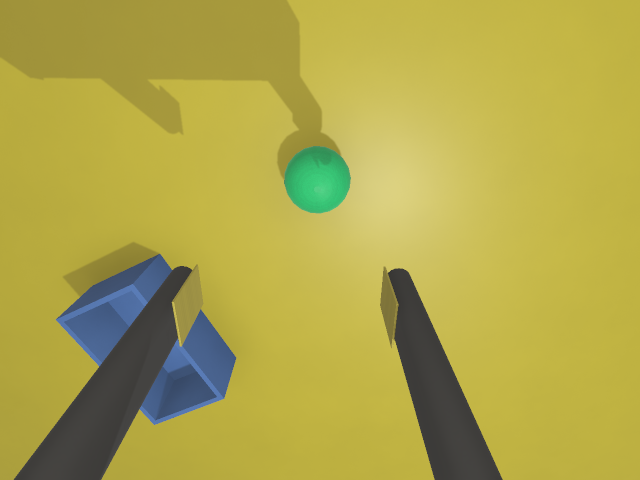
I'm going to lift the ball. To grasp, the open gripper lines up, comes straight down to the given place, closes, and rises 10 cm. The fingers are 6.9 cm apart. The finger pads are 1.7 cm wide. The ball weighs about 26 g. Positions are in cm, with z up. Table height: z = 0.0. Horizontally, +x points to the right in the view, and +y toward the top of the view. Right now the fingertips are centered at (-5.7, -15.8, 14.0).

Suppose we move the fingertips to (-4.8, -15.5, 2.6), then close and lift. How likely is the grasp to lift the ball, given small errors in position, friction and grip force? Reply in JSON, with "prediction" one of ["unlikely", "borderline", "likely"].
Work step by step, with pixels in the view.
Open fingertips: (264, 192) and (368, 193)
Their height above the table: 2.6 cm
Way in: clear.
The fingers overlap it by 1.8 cm from their tips.
Width at the pads: 4.1 cm
Once gripped, the pads press on it about 10° from head-on.
Weight: about 26 g
Center of mass: (317, 180), 0.8 cm horizontally from the middle of where it's gripped
The pads can hold that.
Answer: {"prediction": "likely"}

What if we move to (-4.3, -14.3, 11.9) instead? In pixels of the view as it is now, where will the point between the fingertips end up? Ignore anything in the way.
(326, 228)

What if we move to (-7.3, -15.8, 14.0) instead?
(247, 285)

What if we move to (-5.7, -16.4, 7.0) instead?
(300, 231)

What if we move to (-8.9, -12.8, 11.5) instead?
(215, 190)

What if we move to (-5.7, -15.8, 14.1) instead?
(291, 287)

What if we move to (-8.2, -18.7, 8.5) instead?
(254, 279)

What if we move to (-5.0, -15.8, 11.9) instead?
(310, 260)
